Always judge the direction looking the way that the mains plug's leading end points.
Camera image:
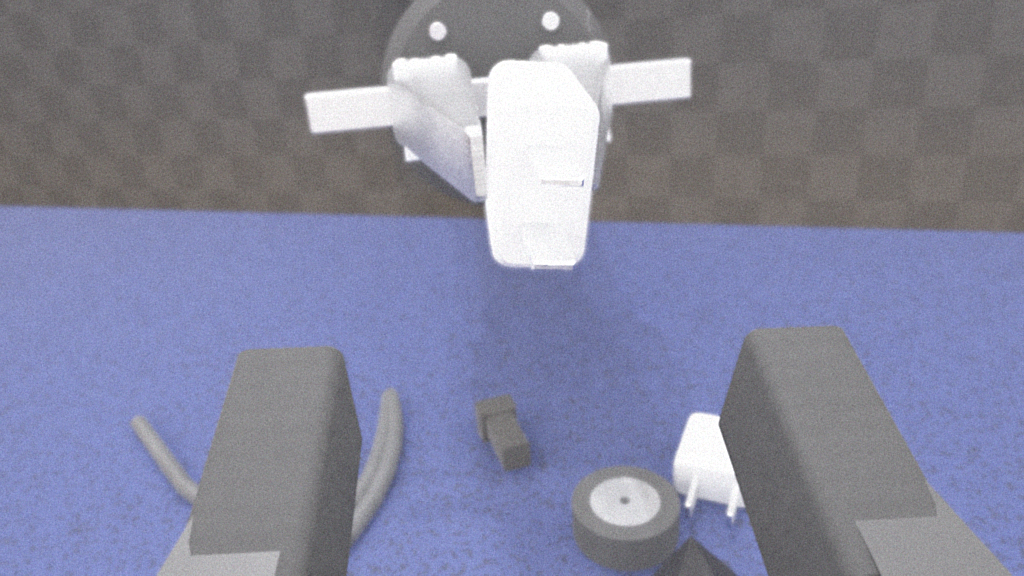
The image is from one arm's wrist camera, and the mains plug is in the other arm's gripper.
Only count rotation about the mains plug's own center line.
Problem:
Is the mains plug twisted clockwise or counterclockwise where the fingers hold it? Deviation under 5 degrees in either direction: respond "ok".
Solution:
Counterclockwise
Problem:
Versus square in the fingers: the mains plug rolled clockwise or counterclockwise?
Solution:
Counterclockwise
